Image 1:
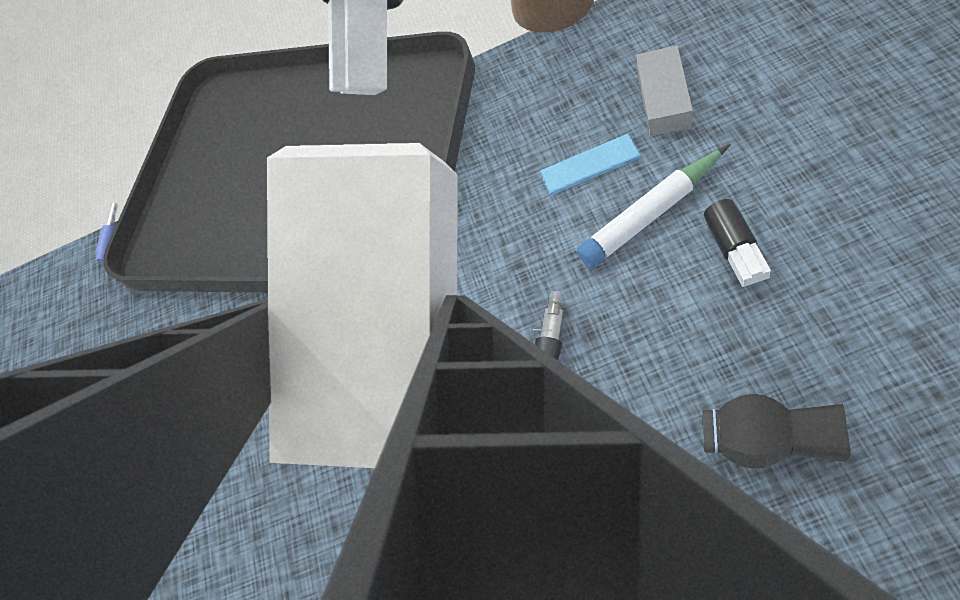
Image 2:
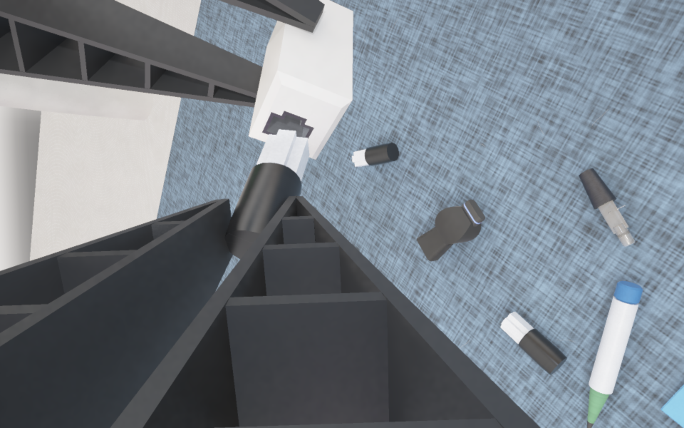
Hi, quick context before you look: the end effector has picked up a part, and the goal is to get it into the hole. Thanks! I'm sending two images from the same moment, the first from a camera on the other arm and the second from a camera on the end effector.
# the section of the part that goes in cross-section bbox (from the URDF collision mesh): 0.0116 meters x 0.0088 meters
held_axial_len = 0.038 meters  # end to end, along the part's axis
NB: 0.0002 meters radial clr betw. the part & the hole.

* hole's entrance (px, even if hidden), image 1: [386, 151]
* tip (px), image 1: [362, 91]
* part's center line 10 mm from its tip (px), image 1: [362, 32]
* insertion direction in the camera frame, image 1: [-0.01, 1.00, 0.05]
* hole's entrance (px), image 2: [287, 130]
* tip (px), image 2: [289, 144]
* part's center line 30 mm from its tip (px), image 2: [261, 221]
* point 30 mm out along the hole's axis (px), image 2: [278, 202]
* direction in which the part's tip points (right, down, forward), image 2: [0.17, -0.75, 0.64]
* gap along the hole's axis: 10.7 mm
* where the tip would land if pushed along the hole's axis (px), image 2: [292, 120]
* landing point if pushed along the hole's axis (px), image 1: [362, 152]

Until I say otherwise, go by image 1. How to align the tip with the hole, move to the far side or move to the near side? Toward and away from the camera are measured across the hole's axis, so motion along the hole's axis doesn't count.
near side

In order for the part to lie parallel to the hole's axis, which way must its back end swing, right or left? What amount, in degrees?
right, 0.2 degrees

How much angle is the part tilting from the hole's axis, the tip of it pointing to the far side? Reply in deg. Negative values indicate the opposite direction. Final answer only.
9.0

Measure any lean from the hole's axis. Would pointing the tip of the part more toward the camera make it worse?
No

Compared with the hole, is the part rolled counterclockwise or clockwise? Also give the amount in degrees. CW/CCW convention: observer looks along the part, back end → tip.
counterclockwise, 27.3 degrees

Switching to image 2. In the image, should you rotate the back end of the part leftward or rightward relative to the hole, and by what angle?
Rightward, 9.0°

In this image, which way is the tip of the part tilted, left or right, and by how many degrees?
Right, 9.0 degrees
